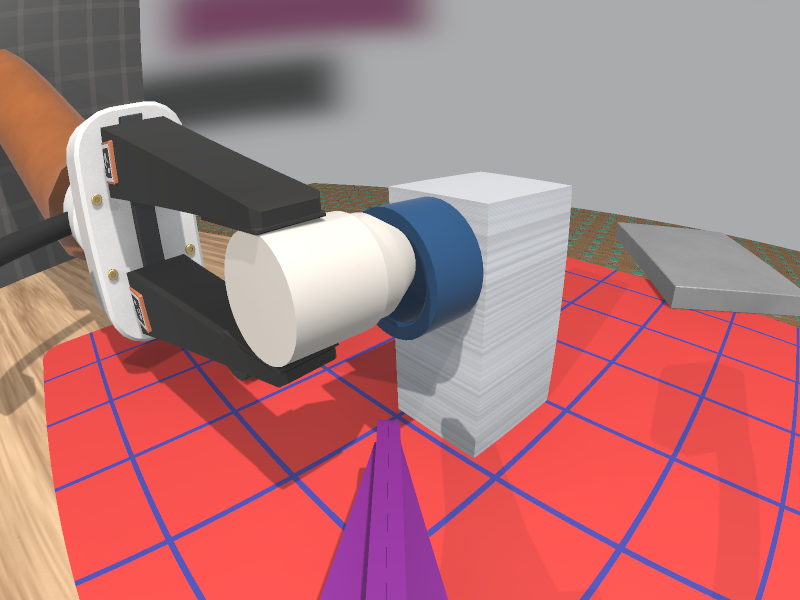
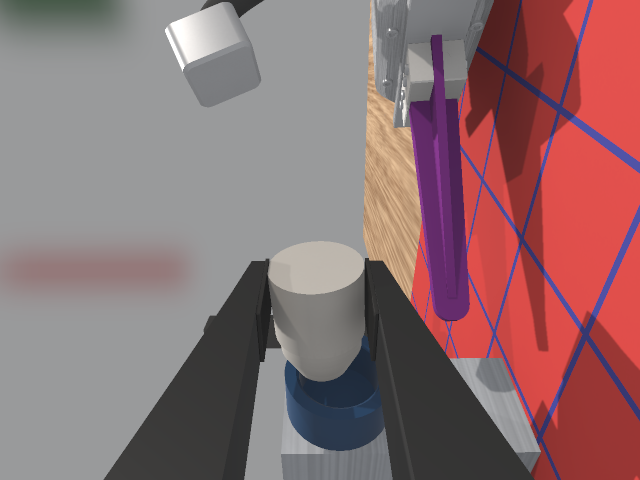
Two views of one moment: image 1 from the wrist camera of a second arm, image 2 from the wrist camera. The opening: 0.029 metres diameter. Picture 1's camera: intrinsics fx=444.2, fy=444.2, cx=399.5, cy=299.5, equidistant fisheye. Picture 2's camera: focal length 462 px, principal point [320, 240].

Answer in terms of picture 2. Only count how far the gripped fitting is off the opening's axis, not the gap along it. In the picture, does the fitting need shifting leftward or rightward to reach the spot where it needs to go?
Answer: It needs shifting rightward.
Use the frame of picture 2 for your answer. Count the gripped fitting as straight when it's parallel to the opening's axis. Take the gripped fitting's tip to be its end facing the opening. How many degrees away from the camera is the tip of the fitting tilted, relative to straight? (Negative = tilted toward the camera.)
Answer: -6°
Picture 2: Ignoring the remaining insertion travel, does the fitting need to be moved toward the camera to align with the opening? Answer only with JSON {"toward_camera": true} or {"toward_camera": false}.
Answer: {"toward_camera": true}
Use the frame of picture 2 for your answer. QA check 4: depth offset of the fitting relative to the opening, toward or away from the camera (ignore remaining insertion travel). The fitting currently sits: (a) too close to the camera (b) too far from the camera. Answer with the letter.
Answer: b
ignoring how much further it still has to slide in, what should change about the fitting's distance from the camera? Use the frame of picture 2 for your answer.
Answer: make it closer
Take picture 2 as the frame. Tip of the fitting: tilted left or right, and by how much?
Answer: Right by 4°
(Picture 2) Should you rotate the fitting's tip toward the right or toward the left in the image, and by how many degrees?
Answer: Toward the left, 4°
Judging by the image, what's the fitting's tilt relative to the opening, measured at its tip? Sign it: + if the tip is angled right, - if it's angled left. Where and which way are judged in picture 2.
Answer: 4°
